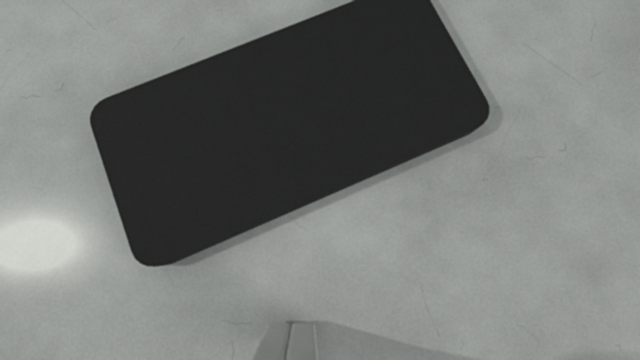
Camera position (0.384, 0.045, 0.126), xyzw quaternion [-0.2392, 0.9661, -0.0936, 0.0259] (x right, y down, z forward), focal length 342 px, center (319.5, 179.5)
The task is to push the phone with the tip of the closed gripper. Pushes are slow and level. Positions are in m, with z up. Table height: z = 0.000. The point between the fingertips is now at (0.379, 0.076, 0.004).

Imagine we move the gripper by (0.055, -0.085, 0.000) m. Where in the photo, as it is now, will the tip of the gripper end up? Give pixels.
(273, 61)

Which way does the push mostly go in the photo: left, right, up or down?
up

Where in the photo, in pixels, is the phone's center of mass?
(290, 116)

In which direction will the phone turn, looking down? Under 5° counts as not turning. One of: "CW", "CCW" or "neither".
CW
